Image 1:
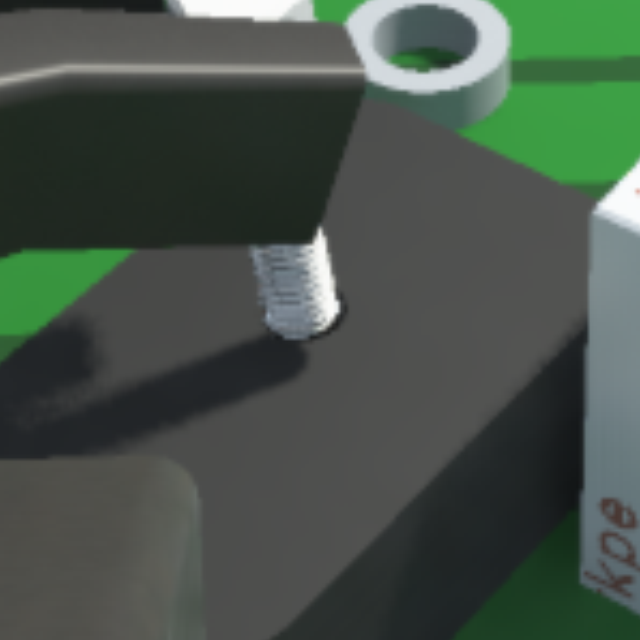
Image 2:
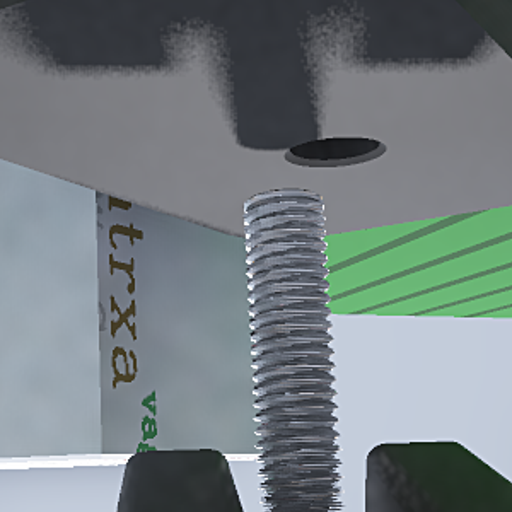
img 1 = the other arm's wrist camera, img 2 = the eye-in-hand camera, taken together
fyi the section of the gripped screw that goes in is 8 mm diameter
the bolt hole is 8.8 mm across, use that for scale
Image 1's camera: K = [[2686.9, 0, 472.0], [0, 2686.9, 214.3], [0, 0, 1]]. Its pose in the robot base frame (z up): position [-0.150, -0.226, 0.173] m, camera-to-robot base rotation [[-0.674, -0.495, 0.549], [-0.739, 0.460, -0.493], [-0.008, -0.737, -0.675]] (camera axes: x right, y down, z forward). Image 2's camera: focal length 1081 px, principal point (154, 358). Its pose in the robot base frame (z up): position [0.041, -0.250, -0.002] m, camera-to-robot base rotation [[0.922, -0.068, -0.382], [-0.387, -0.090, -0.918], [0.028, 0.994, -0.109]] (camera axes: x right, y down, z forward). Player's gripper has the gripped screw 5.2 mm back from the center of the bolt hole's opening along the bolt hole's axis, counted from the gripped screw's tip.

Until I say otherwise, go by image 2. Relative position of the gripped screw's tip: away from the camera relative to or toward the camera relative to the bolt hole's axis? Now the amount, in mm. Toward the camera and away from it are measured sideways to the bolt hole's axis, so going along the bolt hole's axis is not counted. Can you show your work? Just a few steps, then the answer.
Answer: Image 2: tip at (283, 201), bolt hole at (335, 153)
Image 1: tip at (300, 312), bolt hole at (301, 309)
Let g be the gap along the axis, d the offset away from image 2's camera, and s the offset to the right in image 2
s ≈ -5.2 mm
In image 2 it looks 4.2 mm out along the axis: 0.96 g + 0.28 d + 0.01 s = 4.2
In image 1 it looks -0.1 mm across the axis (right is positive): 0.92 d - 0.39 s = -0.1
Solving: g = 5.1 mm, d = -2.3 mm
Answer: Toward, 2.3 mm

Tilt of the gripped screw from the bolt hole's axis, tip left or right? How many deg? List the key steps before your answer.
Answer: Tip at (283, 201)
20 mm back along its center line: (295, 406)
If it were straight, that would be at (291, 408)
The difference has a component of 4.3 px right
At about 10.75 px/mm, that's 4.3 / 10.75 = 0.4 mm
Its rear end leans asin(0.4 / 20) = 1° that way, so its tip points left
Answer: Left, 1°

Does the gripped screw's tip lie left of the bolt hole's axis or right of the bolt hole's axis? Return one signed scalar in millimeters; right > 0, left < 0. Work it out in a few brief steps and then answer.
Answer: Tip at (283, 201), bolt hole at (335, 153)
Gap along the axis ≈ 5.2 mm
Pushed straight in, it lands at (280, 150)
Its miss has a component of 53.9 px left
Scale that way ≈ 10.35 px/mm
Offset = 53.9 / 10.35 = 5.2 mm
Answer: -5.2

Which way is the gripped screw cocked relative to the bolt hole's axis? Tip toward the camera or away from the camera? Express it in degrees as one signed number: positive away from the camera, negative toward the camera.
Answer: 5
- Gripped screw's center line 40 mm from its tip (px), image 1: (242, 24)
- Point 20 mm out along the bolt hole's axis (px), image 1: (291, 172)
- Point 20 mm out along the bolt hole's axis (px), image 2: (344, 354)
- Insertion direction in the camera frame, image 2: [-0.03, -0.99, 0.11]
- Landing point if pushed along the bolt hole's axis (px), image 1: (303, 346)

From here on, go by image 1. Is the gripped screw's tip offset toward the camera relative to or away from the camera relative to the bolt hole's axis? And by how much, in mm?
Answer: Toward, 5.7 mm
